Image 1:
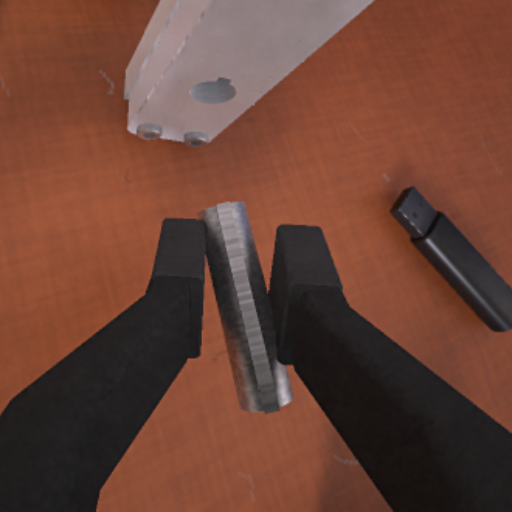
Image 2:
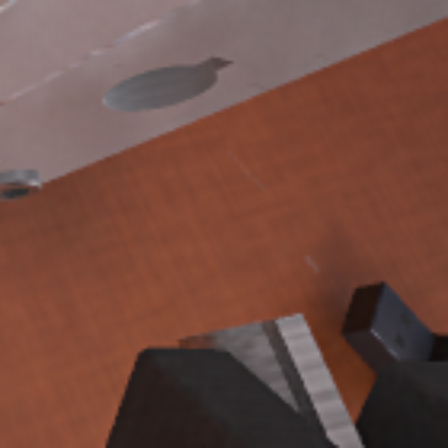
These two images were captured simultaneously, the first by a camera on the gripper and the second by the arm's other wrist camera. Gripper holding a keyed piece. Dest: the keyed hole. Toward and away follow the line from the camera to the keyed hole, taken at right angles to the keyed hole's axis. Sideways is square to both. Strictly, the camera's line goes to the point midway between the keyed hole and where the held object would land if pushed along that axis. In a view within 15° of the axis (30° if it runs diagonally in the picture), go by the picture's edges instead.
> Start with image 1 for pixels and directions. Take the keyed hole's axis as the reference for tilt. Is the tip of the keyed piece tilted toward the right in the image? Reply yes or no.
no
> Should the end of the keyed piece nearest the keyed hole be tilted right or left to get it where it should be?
right
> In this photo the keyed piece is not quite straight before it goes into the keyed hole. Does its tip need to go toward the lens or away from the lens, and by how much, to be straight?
Away from the lens, 6.2°
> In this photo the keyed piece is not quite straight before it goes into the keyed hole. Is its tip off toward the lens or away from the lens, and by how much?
Toward the lens, 6.2°
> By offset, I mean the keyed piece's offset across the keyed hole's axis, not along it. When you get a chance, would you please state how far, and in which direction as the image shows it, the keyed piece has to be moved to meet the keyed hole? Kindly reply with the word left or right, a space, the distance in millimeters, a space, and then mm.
left 1 mm
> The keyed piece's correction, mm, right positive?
-1 mm
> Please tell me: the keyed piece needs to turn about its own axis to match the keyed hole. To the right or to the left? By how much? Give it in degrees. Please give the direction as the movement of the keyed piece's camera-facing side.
22.8° right
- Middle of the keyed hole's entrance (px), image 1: [212, 92]
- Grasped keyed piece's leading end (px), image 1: [220, 208]
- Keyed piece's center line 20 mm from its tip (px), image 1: [245, 309]
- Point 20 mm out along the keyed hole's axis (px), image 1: [213, 177]
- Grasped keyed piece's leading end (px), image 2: [235, 327]
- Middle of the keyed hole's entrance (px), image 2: [159, 89]
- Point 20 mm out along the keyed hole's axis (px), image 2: [207, 263]
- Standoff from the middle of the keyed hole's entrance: 26 mm
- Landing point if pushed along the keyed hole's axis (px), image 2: [168, 92]
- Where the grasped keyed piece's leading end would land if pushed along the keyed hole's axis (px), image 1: [219, 94]
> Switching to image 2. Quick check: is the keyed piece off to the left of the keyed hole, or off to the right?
It's off to the right.
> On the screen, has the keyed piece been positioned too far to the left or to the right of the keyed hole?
It has been positioned too far to the right.
